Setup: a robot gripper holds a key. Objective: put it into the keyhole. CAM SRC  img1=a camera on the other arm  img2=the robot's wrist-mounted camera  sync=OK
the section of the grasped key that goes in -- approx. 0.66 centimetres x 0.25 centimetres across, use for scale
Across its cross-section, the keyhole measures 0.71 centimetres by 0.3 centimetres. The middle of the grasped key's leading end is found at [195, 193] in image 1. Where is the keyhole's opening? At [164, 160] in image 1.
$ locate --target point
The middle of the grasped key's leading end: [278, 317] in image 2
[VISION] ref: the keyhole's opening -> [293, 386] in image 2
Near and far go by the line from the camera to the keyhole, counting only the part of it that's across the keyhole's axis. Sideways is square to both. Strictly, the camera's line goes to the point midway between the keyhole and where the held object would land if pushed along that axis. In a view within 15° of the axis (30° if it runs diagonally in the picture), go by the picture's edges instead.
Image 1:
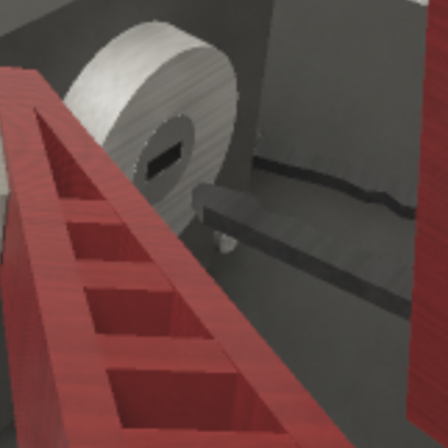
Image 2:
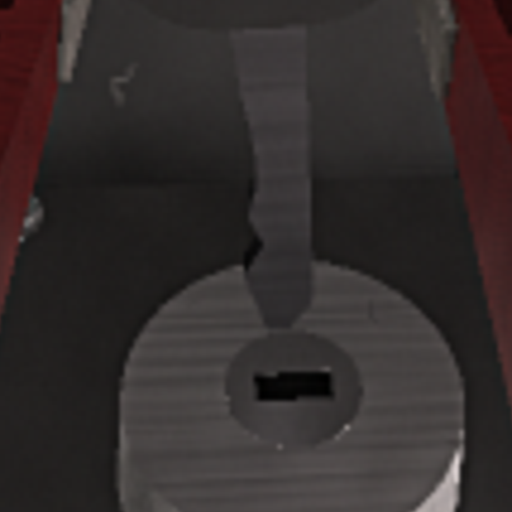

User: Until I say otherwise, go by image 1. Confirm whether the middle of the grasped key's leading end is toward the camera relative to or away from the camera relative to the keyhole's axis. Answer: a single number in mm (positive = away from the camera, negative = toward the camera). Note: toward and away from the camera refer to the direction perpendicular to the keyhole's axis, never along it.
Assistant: +3
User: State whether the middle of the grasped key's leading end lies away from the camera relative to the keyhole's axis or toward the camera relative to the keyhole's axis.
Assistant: Away
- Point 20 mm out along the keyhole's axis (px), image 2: [307, 192]
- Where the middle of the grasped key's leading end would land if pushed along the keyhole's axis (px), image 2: [275, 357]
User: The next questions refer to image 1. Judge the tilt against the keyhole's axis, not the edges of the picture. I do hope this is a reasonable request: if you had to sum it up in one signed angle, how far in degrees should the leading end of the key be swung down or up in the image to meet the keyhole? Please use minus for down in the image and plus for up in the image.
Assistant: +7°
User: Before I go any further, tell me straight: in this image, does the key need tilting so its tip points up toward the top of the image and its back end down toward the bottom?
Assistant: Yes
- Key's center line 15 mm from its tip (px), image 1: [305, 243]
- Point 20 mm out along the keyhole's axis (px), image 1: [299, 243]
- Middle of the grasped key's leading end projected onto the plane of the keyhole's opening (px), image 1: [168, 177]
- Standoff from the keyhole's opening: 4 mm
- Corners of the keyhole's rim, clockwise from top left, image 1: [147, 162], [182, 139], [180, 159], [145, 182]
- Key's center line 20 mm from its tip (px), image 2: [270, 137]
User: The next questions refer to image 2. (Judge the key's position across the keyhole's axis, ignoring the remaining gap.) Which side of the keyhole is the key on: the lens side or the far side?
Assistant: the far side
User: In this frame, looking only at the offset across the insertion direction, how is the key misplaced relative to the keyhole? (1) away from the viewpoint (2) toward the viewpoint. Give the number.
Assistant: 1
